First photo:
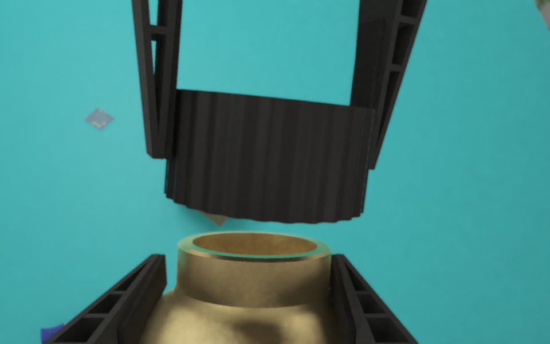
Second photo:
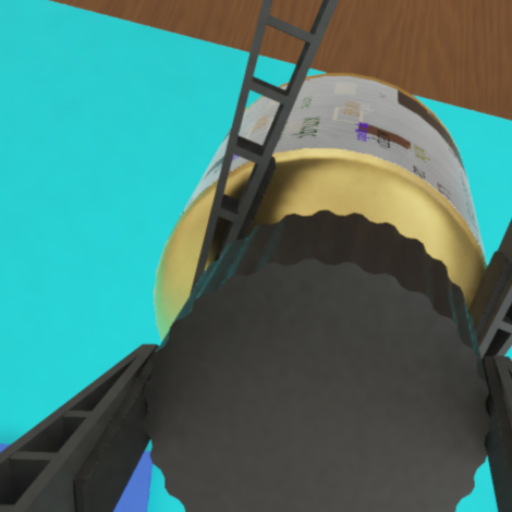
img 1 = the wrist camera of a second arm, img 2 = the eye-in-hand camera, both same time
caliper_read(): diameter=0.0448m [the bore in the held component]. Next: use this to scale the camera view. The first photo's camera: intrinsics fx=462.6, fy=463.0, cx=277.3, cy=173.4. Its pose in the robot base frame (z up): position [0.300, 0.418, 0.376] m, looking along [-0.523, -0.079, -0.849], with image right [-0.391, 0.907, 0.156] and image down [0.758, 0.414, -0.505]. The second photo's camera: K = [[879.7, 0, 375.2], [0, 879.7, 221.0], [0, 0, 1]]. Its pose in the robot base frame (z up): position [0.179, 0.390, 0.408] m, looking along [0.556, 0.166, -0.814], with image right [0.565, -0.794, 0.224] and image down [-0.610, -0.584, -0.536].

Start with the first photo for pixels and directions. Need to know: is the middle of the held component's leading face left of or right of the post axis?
right

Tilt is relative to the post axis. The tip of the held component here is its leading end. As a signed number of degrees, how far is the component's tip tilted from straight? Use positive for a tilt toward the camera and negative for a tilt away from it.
-6°

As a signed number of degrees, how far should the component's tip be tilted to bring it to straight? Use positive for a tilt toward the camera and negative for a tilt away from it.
+6°

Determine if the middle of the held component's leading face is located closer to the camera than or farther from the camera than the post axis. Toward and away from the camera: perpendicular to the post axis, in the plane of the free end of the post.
closer

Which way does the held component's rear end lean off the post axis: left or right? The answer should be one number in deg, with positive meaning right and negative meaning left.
+3

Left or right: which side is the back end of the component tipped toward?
Right

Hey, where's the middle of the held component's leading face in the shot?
(264, 198)

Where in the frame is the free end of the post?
(255, 242)

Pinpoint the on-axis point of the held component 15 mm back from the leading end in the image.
(270, 139)

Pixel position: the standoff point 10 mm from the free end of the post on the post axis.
(256, 207)

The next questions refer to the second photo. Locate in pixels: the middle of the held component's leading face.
(329, 351)

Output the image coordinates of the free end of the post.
(313, 378)

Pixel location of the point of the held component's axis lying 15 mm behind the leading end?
(322, 392)

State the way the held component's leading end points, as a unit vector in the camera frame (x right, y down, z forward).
[0.02, -0.28, 0.96]

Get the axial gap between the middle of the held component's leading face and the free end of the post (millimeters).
14.1

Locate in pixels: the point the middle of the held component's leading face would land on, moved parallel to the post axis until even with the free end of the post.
(333, 310)

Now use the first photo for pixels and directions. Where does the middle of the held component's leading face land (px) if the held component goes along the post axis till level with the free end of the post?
(262, 253)
